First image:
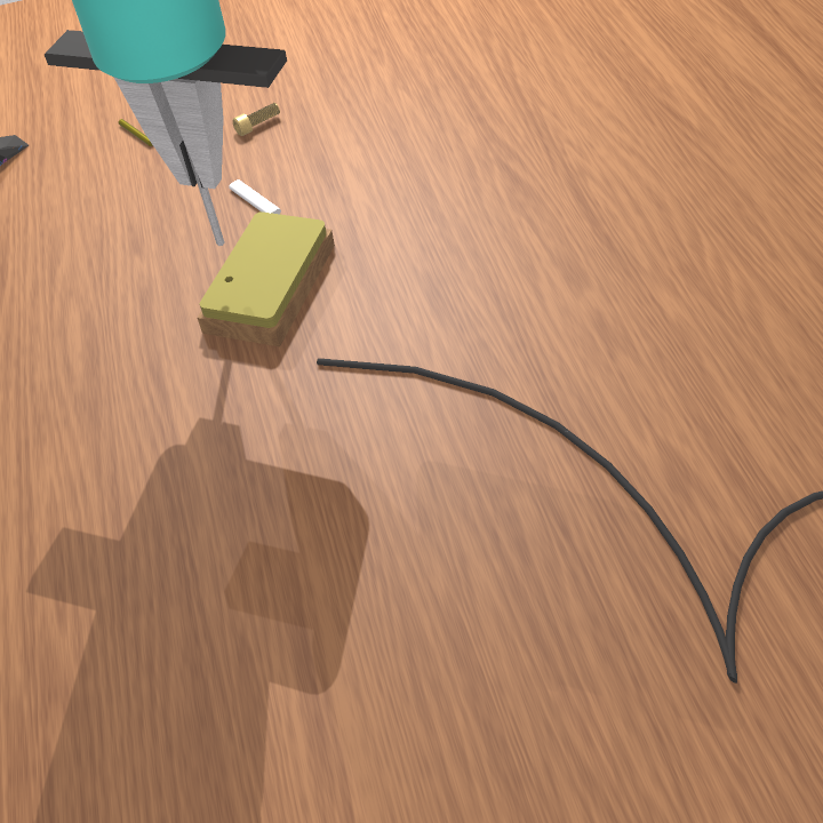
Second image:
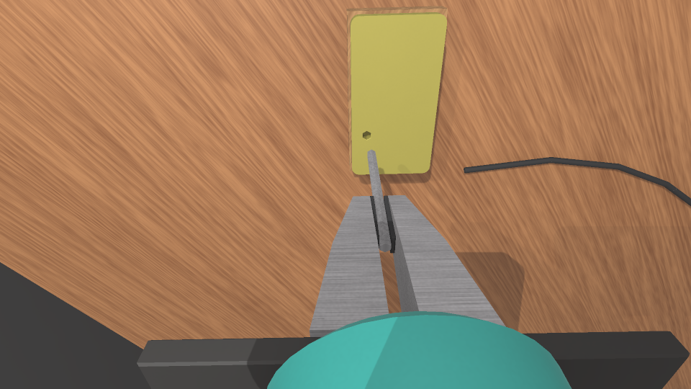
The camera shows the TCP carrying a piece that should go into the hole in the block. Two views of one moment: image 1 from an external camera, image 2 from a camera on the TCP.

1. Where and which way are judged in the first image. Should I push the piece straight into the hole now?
Not yet. Shift the piece 1 mm to the left and 1 mm toward the viewer. Then push it straight in.
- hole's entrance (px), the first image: [228, 279]
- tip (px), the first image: [220, 243]
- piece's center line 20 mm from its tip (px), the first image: [211, 213]
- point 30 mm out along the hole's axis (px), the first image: [215, 235]
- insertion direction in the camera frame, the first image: [0.10, 0.64, 0.76]
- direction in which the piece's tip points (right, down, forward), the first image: [0.10, 0.63, 0.77]
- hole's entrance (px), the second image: [366, 135]
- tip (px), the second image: [371, 153]
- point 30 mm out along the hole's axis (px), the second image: [370, 162]
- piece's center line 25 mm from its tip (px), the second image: [375, 181]
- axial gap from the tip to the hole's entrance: 23 mm
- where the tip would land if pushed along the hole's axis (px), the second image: [368, 133]
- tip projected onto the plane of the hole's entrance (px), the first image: [230, 277]
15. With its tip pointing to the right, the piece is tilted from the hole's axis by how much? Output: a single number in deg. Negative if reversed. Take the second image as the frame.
0
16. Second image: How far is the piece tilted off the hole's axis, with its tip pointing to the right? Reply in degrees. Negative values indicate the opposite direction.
0
